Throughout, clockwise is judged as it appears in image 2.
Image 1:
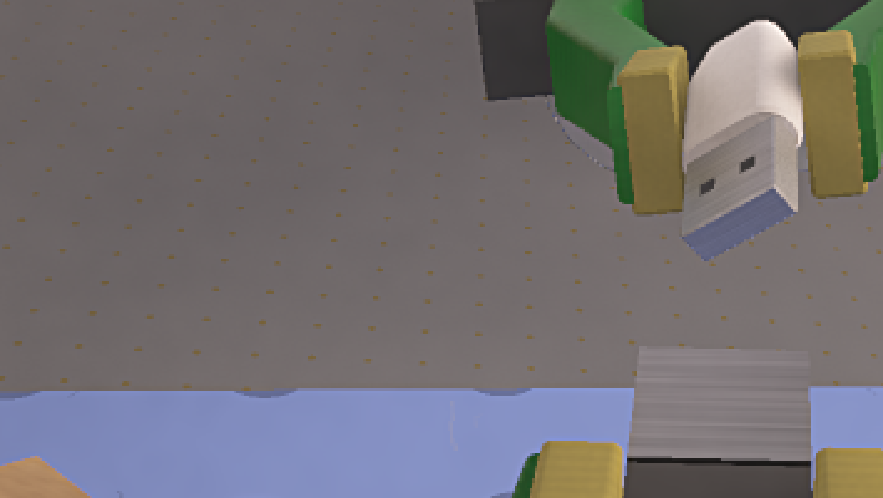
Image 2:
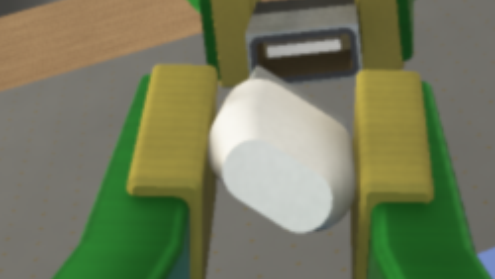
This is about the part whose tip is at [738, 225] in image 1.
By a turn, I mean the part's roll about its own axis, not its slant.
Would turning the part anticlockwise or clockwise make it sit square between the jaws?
Anticlockwise

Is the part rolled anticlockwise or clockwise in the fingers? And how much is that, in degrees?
29.8° clockwise
